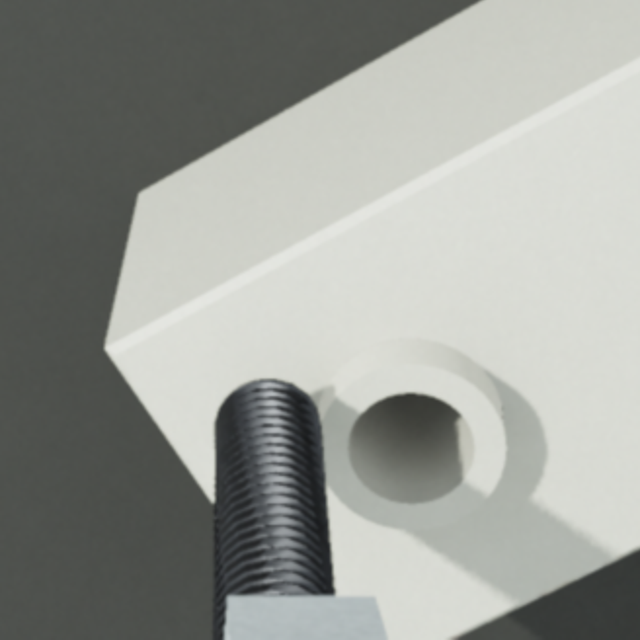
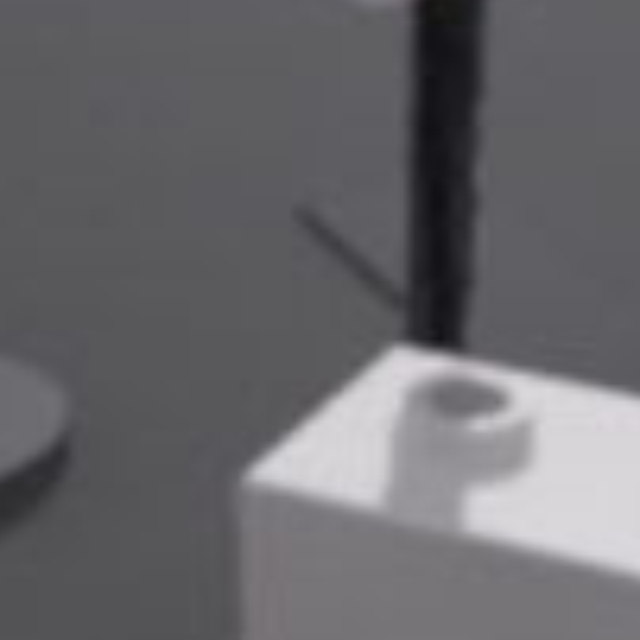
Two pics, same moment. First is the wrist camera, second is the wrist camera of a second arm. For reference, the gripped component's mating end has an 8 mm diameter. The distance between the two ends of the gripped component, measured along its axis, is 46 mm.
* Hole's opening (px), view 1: [411, 448]
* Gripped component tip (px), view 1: [267, 423]
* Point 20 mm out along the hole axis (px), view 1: [417, 598]
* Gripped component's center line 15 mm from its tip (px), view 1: [272, 533]
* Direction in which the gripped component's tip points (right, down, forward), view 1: [0.03, -0.35, 0.94]
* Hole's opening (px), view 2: [468, 399]
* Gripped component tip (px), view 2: [437, 339]
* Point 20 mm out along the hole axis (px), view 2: [471, 216]
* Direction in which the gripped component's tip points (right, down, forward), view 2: [-0.04, 0.84, 0.54]
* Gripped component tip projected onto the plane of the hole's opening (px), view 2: [436, 356]
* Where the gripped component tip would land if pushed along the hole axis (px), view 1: [268, 411]

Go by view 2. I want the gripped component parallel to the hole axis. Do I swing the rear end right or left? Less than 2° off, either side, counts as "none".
none

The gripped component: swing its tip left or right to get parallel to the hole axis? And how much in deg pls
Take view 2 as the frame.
1° right

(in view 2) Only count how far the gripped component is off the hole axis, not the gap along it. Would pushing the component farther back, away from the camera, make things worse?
Yes

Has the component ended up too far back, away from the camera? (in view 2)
Yes

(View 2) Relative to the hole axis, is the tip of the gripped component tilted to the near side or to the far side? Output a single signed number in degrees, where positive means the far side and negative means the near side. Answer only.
+3

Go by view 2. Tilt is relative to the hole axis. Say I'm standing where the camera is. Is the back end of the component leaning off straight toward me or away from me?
Toward

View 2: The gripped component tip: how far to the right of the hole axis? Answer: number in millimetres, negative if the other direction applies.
-3.4

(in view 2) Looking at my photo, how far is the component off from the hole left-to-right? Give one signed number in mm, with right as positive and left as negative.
-3.4 mm

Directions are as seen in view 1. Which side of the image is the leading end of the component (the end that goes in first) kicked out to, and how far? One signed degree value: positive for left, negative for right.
3°

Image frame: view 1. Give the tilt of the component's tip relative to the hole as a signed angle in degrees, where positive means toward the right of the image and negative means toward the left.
-3°
